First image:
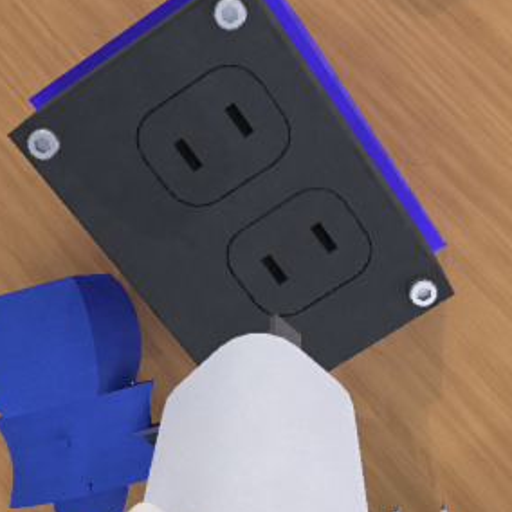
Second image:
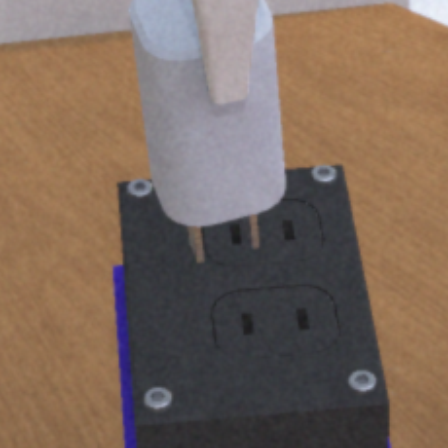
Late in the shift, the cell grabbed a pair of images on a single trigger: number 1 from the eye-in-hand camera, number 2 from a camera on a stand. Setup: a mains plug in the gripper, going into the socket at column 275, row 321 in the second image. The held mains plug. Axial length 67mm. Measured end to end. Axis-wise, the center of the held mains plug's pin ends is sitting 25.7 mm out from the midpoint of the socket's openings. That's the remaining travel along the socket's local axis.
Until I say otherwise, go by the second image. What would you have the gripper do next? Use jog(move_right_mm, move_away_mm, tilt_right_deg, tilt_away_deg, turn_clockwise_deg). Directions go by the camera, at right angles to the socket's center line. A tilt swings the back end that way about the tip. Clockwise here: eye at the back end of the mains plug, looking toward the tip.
jog(10.8, 2.5, 3, 2, 11)

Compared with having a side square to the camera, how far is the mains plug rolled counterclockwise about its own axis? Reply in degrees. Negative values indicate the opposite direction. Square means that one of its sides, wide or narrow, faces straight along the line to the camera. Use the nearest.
12

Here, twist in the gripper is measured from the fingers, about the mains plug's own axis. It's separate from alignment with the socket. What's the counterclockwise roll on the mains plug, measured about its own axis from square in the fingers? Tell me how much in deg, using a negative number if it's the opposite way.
0

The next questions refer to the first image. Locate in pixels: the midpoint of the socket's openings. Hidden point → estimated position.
(299, 253)

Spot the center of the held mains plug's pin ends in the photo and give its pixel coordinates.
(261, 347)

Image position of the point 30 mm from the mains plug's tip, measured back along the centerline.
(256, 456)

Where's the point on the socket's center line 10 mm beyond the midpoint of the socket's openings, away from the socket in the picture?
(301, 273)

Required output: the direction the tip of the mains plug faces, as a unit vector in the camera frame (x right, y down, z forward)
[-0.02, -0.35, 0.94]

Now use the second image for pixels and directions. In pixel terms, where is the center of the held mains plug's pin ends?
(224, 247)

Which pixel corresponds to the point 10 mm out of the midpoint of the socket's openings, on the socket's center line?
(274, 289)

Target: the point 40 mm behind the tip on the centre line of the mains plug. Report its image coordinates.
(210, 110)

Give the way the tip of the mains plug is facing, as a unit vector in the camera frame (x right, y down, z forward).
[0.06, 0.74, 0.67]

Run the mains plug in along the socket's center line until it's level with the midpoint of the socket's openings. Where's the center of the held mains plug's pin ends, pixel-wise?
(228, 330)

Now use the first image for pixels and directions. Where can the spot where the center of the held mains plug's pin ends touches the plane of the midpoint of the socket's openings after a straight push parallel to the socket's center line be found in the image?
(261, 287)
